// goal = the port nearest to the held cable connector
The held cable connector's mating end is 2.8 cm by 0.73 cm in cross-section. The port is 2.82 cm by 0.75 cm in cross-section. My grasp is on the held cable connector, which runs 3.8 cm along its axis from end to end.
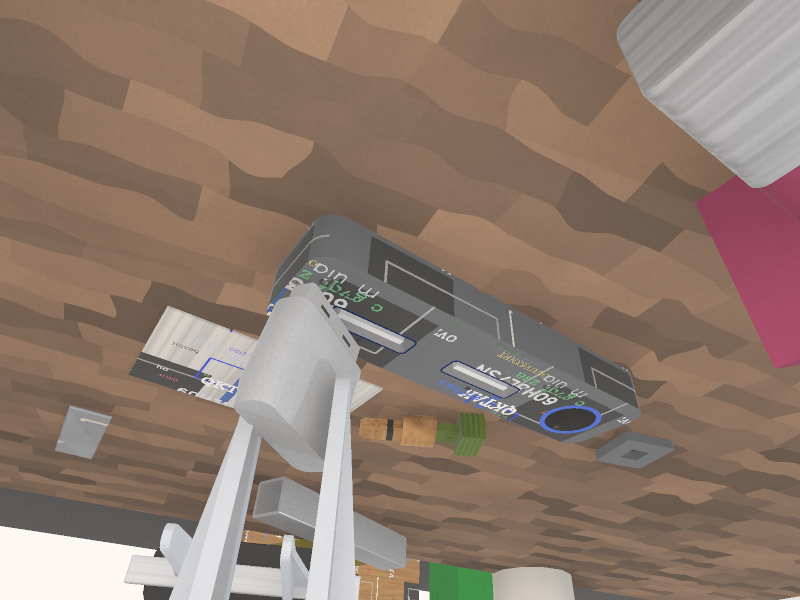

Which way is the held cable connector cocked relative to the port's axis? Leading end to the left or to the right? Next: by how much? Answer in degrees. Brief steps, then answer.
Leading end at [328, 319]
30 mm back along its center line: [294, 409]
If it were straight, that would be at [312, 416]
The difference has a component of 18.9 px to the left
At about 4.16 px/mm, that's 18.9 / 4.16 = 4.5 mm
Its rear end leans asin(4.5 / 30) = 9° that way, so its leading end points to the right
Answer: Right, 9°
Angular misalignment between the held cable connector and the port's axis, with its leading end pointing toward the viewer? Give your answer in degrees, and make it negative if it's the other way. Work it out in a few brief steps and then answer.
Leading end at [328, 319]
30 mm back along its center line: [294, 409]
If it were straight, that would be at [312, 416]
The difference has a component of 3.5 px toward the viewer
At about 1.9 px/mm, that's 3.5 / 1.9 = 1.8 mm
Its rear end leans asin(1.8 / 30) = 3° that way, so its leading end points away from the viewer
Answer: -3
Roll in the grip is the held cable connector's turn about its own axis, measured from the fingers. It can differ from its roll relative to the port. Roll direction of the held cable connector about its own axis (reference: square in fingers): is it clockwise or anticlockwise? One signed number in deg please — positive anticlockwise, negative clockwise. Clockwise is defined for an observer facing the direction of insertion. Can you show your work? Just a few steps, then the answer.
Across its leading end, its midline runs from [317, 320] to [339, 317]
Square in the fingers, that would run from [315, 316] to [341, 321]
So it's rolled about 26° anticlockwise
Answer: 26
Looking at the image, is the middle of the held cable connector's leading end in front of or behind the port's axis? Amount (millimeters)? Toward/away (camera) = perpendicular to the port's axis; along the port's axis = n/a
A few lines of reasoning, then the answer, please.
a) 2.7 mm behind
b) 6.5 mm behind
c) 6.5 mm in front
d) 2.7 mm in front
Leading end at [328, 319], port at [370, 331]
Gap along the axis ≈ 2.2 mm
Pushed straight in, it lands at [329, 312]
Its miss has a component of 13.4 px toward the viewer
Scale that way ≈ 2.07 px/mm
Offset = 13.4 / 2.07 = 6.5 mm
Answer: c
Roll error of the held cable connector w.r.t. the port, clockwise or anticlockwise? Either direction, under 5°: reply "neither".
Clockwise
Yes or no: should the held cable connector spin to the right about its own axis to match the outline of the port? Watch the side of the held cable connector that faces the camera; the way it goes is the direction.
No
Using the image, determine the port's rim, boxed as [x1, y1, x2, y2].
[322, 306, 416, 353]
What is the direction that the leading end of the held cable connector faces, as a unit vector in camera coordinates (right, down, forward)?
[0.18, -0.70, 0.69]
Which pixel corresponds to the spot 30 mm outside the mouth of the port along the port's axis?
[361, 425]
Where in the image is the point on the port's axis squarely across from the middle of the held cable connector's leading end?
[370, 337]
